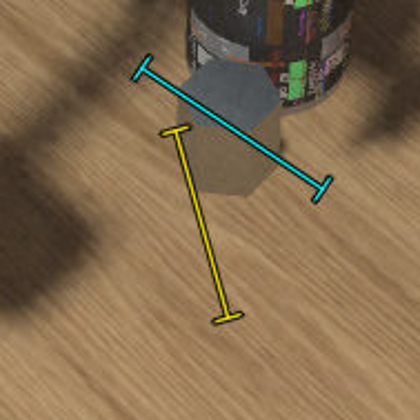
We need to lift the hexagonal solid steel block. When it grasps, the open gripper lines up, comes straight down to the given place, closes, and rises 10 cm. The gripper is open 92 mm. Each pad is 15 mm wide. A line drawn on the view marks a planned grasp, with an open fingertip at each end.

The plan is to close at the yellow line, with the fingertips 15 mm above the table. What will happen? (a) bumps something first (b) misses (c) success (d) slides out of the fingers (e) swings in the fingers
a
